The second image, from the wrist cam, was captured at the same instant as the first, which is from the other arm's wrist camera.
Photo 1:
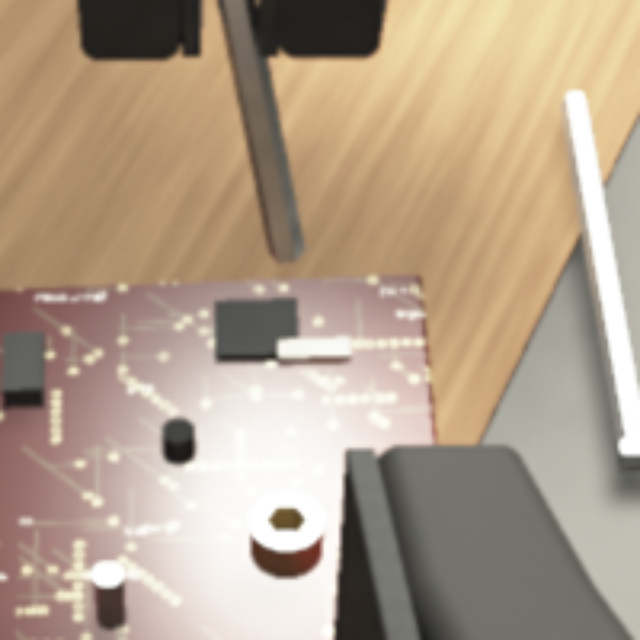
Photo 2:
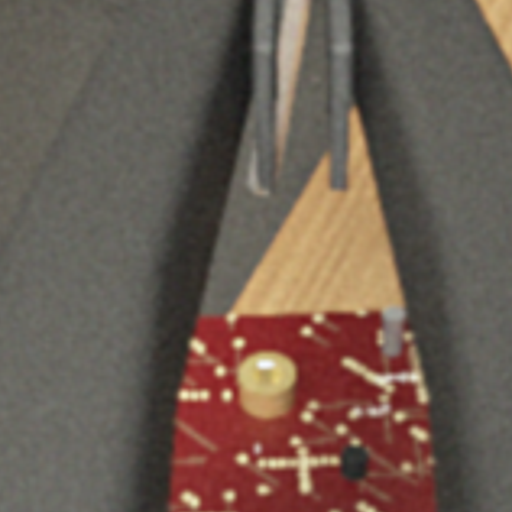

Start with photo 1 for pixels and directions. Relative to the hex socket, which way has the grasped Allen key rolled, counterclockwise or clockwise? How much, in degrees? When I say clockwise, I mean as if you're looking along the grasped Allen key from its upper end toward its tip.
Can't tell exactly from this view: probably between 29° clockwise and 1° counterclockwise. I'd look again from closer, or from another side.

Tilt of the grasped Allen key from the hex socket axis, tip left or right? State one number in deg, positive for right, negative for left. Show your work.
Tip at x=287, y=253
30 mm back along its center line: x=244, y=35
If it were straight, that would be at x=288, y=34
The difference has a component of 44.1 px left
At about 10.13 px/mm, that's 44.1 / 10.13 = 4.4 mm
Its upper end leans asin(4.4 / 30) = 8° that way, so its tip points right
=> 8

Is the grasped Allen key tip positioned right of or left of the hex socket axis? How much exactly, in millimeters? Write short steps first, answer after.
Tip at x=287, y=253, hex socket at x=286, y=520
Gap along the axis ≈ 41.5 mm
Pushed straight in, it lands at x=287, y=503
Its miss has a component of 0.2 px right
Scale that way ≈ 8.43 px/mm
Offset = 0.2 / 8.43 = 0.0 mm
=> 0.0 mm

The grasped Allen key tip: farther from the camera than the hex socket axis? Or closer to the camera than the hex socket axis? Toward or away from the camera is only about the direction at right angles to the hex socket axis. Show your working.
Photo 1: tip at x=287, y=253, hex socket at x=286, y=520
Photo 2: tip at x=262, y=186, hex socket at x=267, y=373
Let g be the gap along the axis, d the offset away from photo 1's camera, and s the offset to the right in photo 1
s ≈ 0.0 mm
In photo 1 it looks 28.7 mm out along the axis: 0.64 g + 0.76 d = 28.7
In photo 2 it looks 26.0 mm out along the axis: 0.67 g - 0.74 d + 0.02 s = 26.0
Solving: g = 41.7 mm, d = 2.6 mm
=> Farther

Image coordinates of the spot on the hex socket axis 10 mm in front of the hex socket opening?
x=286, y=464

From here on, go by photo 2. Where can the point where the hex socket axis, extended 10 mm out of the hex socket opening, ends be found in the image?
x=266, y=330

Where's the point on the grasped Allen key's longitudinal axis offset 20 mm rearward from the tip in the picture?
x=281, y=72

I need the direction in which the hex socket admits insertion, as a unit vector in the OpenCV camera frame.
[0.00, 0.86, 0.51]

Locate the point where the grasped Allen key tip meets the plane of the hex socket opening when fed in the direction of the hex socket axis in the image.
x=266, y=385
